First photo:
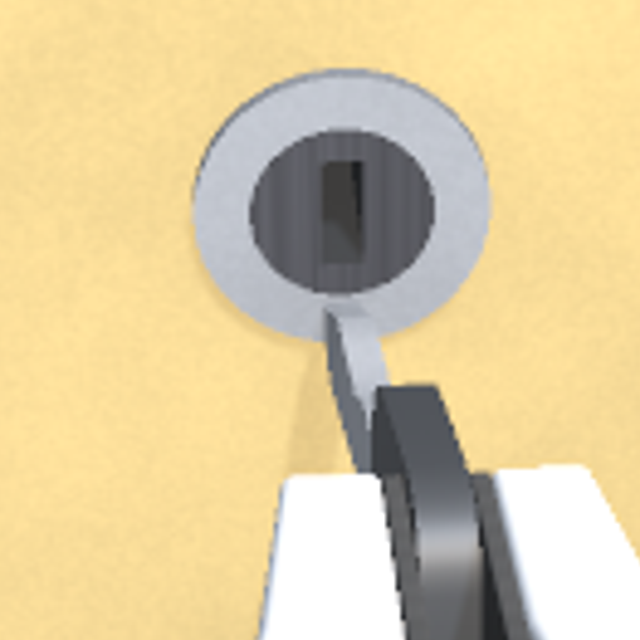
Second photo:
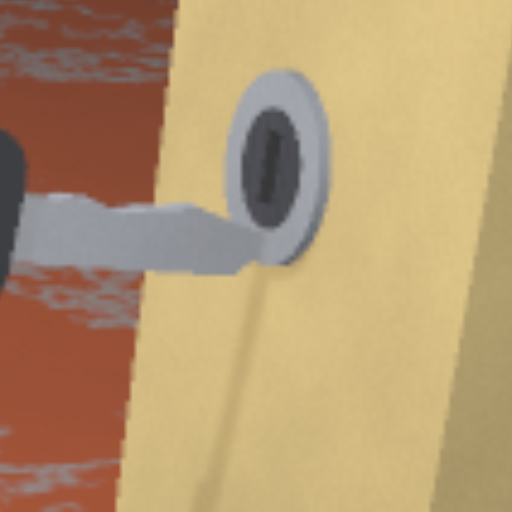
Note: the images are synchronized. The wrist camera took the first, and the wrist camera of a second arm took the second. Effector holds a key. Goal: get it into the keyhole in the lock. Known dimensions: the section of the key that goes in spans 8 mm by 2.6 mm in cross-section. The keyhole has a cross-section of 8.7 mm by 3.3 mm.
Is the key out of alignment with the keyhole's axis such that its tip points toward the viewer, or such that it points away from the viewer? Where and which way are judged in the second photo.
away

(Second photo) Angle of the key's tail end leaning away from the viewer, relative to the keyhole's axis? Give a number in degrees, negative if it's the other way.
-5

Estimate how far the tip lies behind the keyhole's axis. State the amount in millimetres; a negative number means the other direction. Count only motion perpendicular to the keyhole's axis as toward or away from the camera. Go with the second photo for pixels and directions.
+2.3

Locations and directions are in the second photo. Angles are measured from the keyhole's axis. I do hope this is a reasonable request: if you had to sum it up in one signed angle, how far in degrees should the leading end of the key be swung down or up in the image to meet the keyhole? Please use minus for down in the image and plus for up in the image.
+5°

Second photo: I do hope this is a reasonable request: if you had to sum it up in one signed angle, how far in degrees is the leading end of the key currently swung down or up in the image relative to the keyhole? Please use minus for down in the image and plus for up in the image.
-5°
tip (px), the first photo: (341, 316)
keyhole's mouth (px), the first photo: (342, 213)
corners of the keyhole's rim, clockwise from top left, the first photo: (319, 162), (363, 160), (364, 263), (321, 264)
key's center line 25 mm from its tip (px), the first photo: (384, 456)
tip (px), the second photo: (256, 241)
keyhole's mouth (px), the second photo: (270, 168)
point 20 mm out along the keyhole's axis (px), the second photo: (114, 173)
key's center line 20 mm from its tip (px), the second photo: (110, 232)
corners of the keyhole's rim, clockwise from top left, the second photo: (269, 128), (282, 134), (272, 208), (258, 202)
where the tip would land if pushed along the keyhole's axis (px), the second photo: (259, 241)
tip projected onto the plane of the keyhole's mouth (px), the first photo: (340, 314)

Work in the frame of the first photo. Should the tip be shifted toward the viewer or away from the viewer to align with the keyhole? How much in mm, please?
8.6 mm toward

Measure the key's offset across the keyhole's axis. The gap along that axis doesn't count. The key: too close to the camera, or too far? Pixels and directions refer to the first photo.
Too far

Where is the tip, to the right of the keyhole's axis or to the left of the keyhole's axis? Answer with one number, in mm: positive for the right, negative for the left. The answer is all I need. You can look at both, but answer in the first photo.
-1.0

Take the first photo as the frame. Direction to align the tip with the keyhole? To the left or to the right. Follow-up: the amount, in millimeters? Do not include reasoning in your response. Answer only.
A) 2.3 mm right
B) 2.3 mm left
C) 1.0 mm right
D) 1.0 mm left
C
